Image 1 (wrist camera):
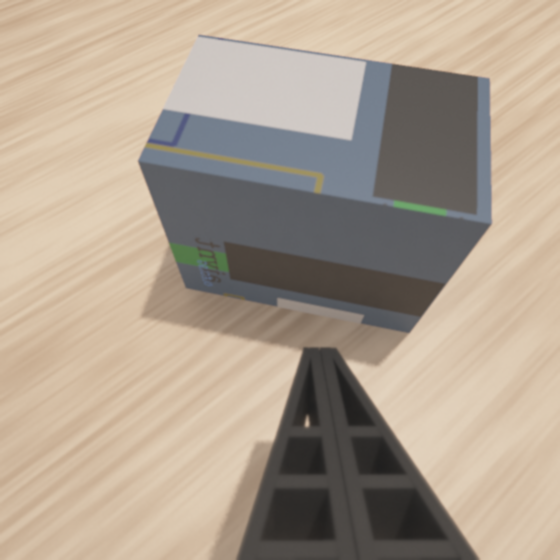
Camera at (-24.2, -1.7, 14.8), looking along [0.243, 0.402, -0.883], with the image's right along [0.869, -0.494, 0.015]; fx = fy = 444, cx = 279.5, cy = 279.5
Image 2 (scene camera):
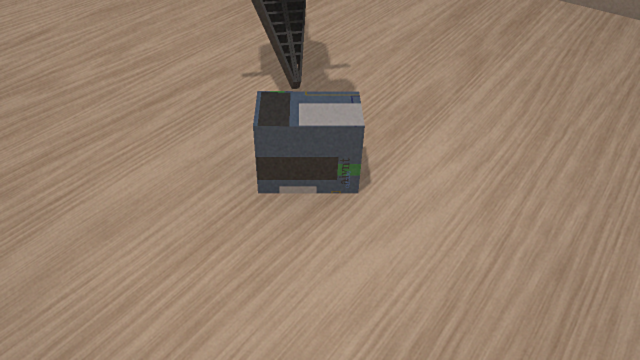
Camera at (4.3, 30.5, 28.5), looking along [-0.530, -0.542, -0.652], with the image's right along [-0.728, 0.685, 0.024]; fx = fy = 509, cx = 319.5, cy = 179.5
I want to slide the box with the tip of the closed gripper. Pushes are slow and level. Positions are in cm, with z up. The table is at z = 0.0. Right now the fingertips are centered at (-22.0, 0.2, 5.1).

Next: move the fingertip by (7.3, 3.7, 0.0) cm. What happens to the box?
It slides, and turns counterclockwise by about 40° (seen from above).

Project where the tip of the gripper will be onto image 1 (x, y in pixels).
(460, 150)

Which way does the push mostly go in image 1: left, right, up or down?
up

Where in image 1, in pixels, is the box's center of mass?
(315, 199)

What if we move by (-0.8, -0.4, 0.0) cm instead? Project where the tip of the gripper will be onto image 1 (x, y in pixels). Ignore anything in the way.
(297, 409)

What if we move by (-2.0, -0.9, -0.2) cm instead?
(258, 462)

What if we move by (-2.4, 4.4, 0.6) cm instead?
(137, 258)

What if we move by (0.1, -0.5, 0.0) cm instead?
(335, 393)
